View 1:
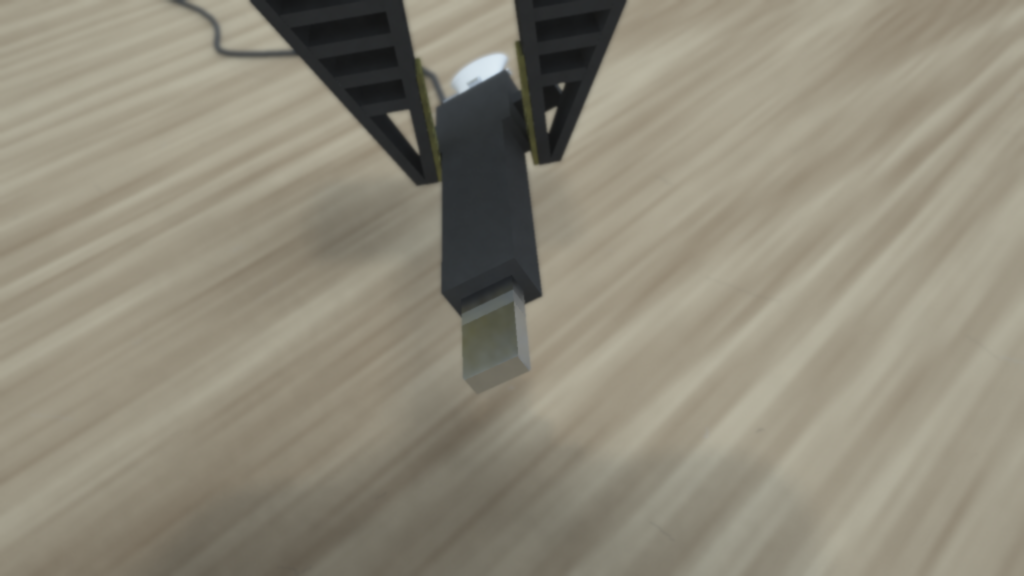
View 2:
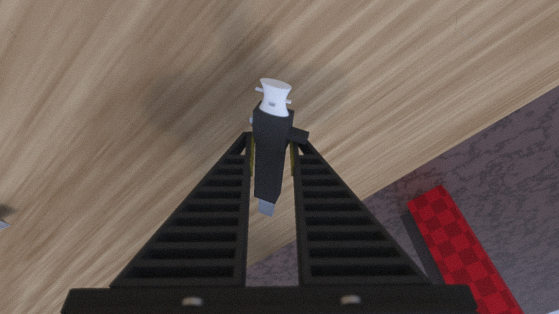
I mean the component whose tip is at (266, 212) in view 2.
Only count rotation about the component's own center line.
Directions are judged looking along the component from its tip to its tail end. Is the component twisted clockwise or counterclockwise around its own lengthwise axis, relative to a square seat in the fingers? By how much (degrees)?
22° counterclockwise
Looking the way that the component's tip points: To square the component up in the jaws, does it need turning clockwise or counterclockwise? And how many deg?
22° counterclockwise
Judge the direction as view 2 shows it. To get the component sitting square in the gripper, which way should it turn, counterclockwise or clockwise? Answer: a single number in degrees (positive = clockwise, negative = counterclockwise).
-22
